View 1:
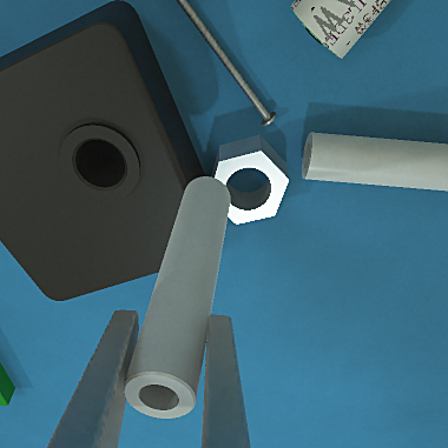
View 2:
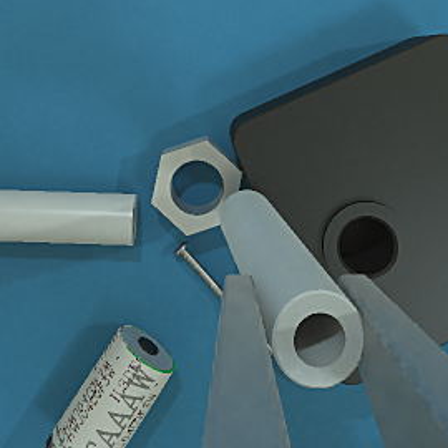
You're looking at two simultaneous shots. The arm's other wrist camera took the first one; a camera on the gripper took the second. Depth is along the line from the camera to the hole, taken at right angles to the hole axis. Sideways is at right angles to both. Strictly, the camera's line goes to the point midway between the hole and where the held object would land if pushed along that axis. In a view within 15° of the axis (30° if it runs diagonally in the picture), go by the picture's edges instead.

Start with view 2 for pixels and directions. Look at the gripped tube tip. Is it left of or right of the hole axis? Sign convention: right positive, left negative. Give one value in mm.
-31.7
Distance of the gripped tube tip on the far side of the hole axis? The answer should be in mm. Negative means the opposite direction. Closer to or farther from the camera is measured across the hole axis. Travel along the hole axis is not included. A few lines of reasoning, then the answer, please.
View 2: tip at (246, 217), hole at (367, 247)
View 1: tip at (207, 198), hole at (99, 165)
Let g be the gap along the axis, d the offset away from view 2's camera, and s the offset to the right in view 2
s ≈ -31.7 mm
In view 2 it looks -33.5 mm out along the axis: 0.34 g + 0.93 d + 0.17 s = -33.5
In view 1 it looks -8.1 mm out along the axis: 0.48 g - 0.46 d + 0.74 s = -8.1
Solving: g = 2.2 mm, d = -31.0 mm
Final answer: -31.0
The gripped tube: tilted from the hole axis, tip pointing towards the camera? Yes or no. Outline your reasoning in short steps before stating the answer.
If it were straight, the gripped tube would be seen about 13° from end-on
It's seen about 15° from end-on
Its tail end leans 15 - 13 = 2° away from the camera, so its tip points towards the camera
Final answer: Yes
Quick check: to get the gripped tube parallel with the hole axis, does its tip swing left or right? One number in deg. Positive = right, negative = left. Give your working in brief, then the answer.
Tip at (246, 217)
50 mm back along its center line: (271, 260)
If it were straight, that would be at (257, 259)
The difference has a component of 12.2 px right
At about 3.58 px/mm, that's 12.2 / 3.58 = 3.4 mm
Its tail end leans asin(3.4 / 50) = 4° that way, so its tip points left
Final answer: 4
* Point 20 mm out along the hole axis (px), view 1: (89, 190)
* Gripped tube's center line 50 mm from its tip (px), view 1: (189, 272)
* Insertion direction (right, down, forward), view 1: [0.04, -0.71, 0.70]
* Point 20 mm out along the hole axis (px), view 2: (382, 264)
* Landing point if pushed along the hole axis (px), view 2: (246, 216)
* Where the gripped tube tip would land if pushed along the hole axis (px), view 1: (207, 196)
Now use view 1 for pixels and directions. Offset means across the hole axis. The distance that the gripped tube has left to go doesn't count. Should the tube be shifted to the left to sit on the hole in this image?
Yes
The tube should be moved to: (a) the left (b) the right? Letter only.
a
